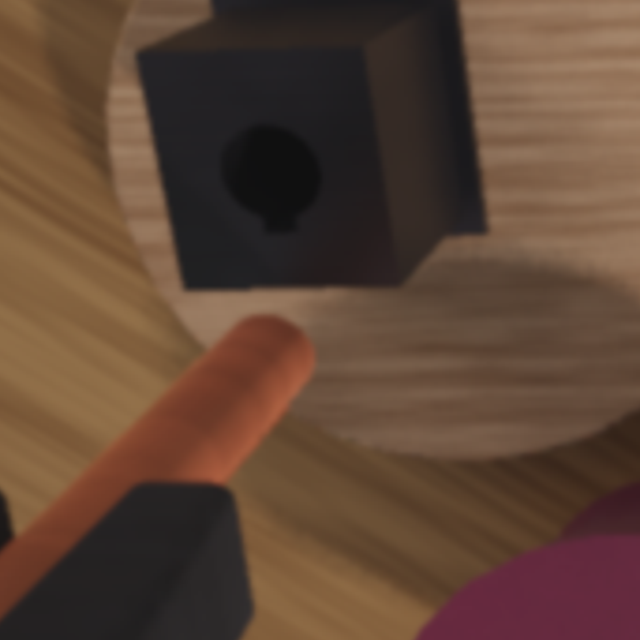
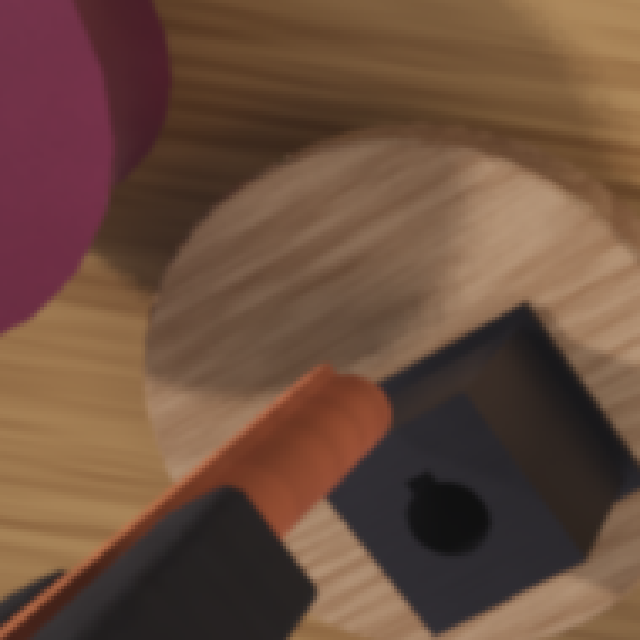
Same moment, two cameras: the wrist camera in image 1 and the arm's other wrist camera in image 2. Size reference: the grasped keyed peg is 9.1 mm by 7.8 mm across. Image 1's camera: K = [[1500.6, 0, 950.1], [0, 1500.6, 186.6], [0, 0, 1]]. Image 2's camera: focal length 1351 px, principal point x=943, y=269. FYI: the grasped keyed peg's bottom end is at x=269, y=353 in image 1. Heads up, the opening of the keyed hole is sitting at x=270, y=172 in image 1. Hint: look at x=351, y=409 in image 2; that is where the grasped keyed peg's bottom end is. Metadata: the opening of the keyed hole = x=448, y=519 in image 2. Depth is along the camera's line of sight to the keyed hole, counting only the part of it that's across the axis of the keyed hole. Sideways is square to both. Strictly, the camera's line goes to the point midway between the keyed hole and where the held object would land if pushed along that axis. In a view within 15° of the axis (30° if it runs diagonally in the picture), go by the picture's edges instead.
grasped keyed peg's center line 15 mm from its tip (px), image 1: x=193, y=435
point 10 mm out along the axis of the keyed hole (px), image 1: x=217, y=210
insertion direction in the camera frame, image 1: [0.00, -0.32, 0.95]
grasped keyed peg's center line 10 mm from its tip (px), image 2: x=302, y=456
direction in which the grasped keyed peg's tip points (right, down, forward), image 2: [0.03, -0.32, 0.95]
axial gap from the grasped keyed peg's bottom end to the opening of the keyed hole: 4 mm
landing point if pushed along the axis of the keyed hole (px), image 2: x=367, y=393
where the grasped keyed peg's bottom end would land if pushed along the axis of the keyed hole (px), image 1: x=287, y=335
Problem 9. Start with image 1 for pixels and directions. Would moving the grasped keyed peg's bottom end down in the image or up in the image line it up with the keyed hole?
up
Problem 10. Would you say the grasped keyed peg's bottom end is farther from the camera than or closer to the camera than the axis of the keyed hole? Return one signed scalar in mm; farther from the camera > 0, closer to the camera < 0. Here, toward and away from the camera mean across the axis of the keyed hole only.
10
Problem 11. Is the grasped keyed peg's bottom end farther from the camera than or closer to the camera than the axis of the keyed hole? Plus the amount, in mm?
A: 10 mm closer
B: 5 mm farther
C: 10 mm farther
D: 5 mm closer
C
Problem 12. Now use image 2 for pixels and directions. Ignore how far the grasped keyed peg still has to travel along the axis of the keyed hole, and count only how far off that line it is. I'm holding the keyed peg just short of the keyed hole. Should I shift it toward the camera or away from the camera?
I should shift it away from the camera.
